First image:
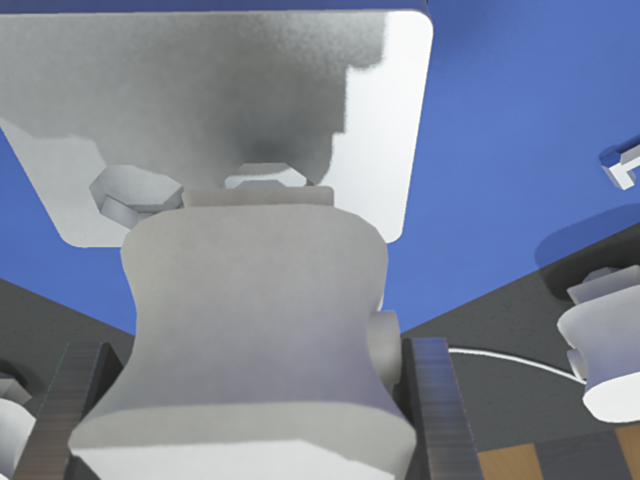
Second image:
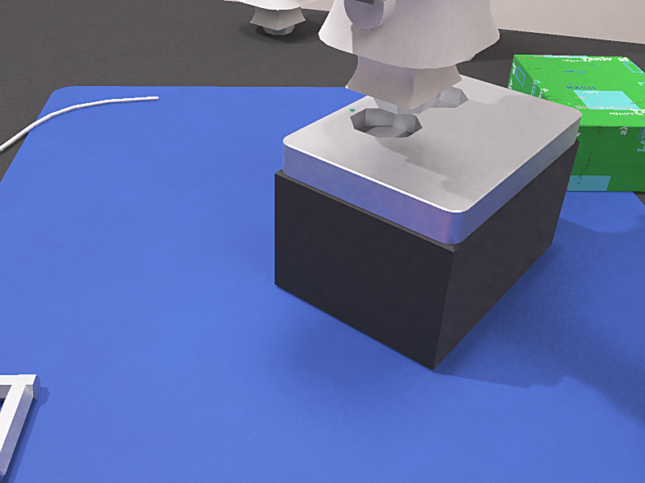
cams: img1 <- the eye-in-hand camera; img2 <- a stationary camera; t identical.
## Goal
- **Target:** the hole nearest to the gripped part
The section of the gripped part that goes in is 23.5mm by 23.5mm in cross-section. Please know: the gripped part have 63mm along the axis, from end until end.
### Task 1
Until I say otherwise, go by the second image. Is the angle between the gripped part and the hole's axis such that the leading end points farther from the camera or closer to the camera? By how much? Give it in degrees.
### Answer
farther, 1°
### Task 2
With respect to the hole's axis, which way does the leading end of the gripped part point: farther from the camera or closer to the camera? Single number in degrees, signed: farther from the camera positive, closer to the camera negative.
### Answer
1
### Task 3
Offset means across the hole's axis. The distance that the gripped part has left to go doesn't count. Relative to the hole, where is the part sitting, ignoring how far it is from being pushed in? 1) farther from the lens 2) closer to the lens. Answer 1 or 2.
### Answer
2
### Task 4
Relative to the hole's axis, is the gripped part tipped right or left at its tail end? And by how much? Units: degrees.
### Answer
left, 1°
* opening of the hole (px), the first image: (268, 198)
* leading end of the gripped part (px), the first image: (263, 207)
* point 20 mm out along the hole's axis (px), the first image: (263, 255)
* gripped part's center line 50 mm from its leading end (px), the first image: (254, 395)
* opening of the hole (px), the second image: (385, 122)
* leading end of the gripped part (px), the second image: (402, 102)
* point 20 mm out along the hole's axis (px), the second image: (391, 69)
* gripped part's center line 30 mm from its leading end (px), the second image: (411, 17)
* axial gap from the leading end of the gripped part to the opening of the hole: 9.5 mm
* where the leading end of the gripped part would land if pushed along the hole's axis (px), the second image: (400, 127)
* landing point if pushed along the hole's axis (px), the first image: (265, 181)
